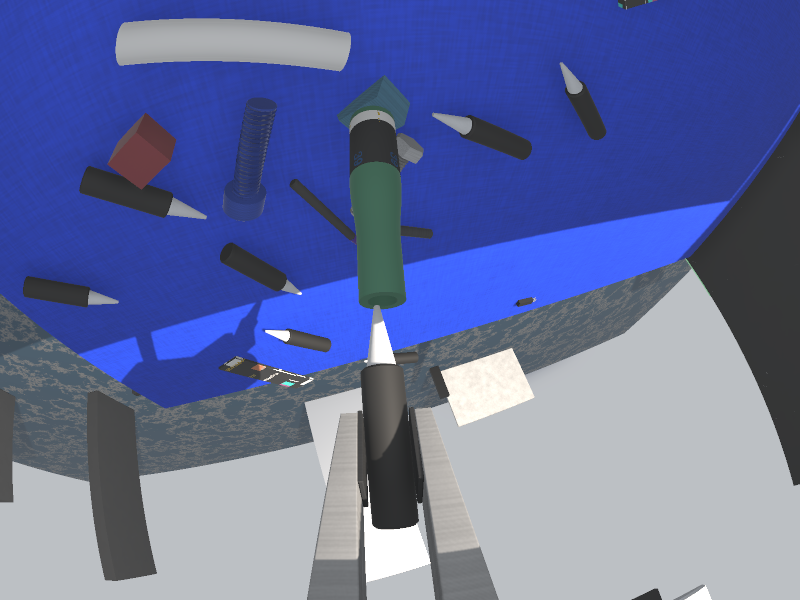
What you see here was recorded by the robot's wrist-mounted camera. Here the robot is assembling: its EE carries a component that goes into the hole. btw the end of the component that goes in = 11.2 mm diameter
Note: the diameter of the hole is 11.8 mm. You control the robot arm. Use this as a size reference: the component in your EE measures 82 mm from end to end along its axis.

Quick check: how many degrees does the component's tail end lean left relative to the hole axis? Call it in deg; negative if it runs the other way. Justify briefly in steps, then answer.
Tip at (376, 306)
50 mm back along its center line: (387, 436)
If it were straight, that would be at (385, 437)
The difference has a component of 2.3 px right
At about 2.84 px/mm, that's 2.3 / 2.84 = 0.8 mm
Its tail end leans asin(0.8 / 50) = 1° that way, so its tip points left
Answer: -1
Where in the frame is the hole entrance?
(382, 301)
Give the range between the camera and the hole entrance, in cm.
14.0 cm
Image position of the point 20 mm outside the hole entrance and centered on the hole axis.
(385, 351)
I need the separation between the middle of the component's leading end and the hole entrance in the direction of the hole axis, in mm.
1.8 mm
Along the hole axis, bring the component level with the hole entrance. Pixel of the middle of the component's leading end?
(376, 302)
